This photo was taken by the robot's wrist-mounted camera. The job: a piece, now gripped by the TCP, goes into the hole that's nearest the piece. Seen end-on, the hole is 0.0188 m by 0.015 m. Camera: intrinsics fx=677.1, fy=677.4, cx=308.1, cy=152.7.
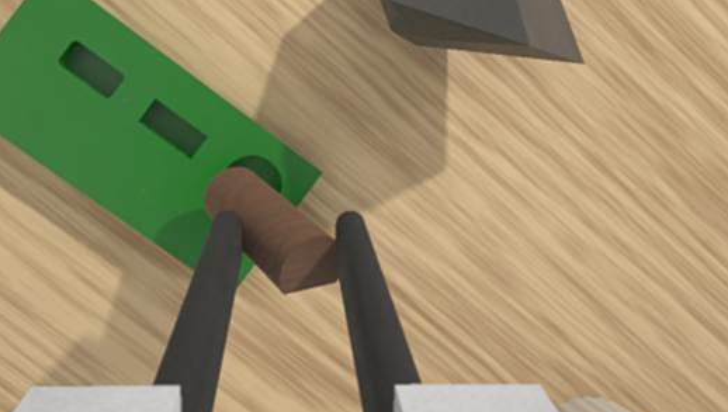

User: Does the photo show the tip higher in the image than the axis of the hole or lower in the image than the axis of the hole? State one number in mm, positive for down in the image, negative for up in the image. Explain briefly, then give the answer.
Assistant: Tip at [232, 195], hole at [251, 186]
Gap along the axis ≈ 14.7 mm
Pushed straight in, it lands at [231, 190]
Its miss has a component of 3.5 px down in the image
Scale that way ≈ 3.22 px/mm
Offset = 3.5 / 3.22 = 1.1 mm
=> 1.1
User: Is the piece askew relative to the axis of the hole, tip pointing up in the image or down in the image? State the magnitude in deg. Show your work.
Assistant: Tip at [232, 195]
30 mm back along its center line: [283, 242]
If it were straight, that would be at [236, 210]
The difference has a component of 36.0 px down in the image
At about 4.0 px/mm, that's 36.0 / 4.0 = 9.0 mm
Its rear end leans asin(9.0 / 30) = 17° that way, so its tip points up in the image
=> up, 17°
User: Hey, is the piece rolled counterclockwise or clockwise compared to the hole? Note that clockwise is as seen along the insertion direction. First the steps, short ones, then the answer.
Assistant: Across its tip, its midline runs from [204, 199] to [260, 191]
Matched to the hole, that would run from [210, 181] to [253, 209]
So it's rolled about 37° counterclockwise
=> counterclockwise
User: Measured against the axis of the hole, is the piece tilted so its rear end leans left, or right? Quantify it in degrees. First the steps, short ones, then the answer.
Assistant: Tip at [232, 195]
30 mm back along its center line: [283, 242]
If it were straight, that would be at [236, 210]
The difference has a component of 47.7 px right
At about 4.03 px/mm, that's 47.7 / 4.03 = 11.8 mm
Its rear end leans asin(11.8 / 30) = 23° that way, so its tip points left
=> right, 23°
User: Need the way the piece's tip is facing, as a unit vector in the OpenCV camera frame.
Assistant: [-0.51, -0.34, 0.79]
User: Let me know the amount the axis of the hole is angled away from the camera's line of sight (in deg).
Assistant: 7°
